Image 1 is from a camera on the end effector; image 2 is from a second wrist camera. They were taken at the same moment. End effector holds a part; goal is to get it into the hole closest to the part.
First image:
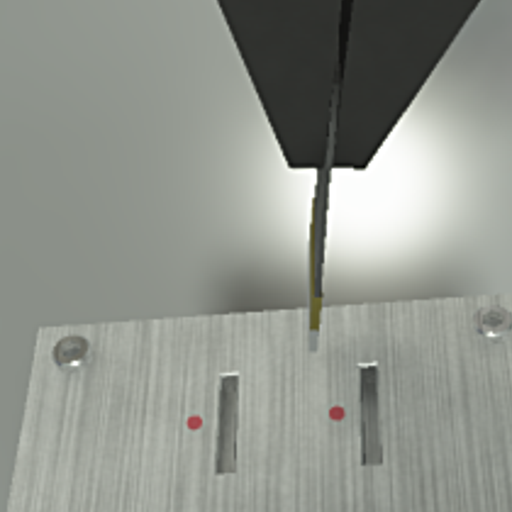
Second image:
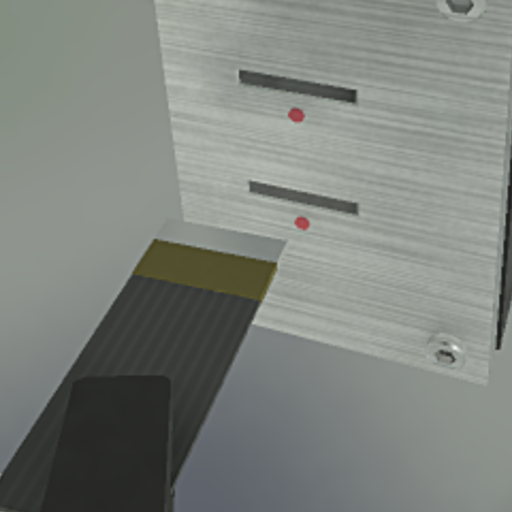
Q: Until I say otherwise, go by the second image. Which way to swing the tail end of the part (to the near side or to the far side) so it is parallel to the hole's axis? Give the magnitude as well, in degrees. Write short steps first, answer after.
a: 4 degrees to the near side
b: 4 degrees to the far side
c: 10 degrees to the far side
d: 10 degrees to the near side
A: If it were straight, the part would be seen about 50° from end-on
It's seen about 40° from end-on
Its tail end leans 50 - 40 = 10° to the near side, so its tip points to the far side
Final answer: c
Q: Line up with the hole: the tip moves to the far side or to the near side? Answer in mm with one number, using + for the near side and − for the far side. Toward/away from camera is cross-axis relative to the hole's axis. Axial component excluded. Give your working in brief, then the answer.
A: The second image: tip at (226, 232), hole at (295, 87)
The first image: tip at (312, 301), hole at (369, 412)
Let g be the gap along the axis, d the offset away from the second image's camera, and s the offset to the right in the second image
s ≈ 1.1 mm
In the second image it looks 17.5 mm out along the axis: 0.67 g + 0.75 d = 17.5
In the first image it looks -4.9 mm across the axis (right is positive): -0.88 d - 0.48 s = -4.9
Solving: g = 20.6 mm, d = 5.0 mm
Final answer: +5.0
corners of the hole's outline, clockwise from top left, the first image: (360, 365), (375, 364), (380, 461), (363, 463)
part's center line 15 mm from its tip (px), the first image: (319, 215)
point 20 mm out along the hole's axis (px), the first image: (357, 310)
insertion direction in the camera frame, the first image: [0.12, 0.65, 0.75]
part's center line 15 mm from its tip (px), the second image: (177, 320)
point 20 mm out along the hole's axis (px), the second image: (235, 196)
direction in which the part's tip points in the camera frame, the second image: [0.33, -0.39, 0.86]
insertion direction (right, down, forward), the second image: [0.38, -0.52, 0.76]
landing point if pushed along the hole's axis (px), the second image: (288, 118)
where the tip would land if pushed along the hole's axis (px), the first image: (330, 407)
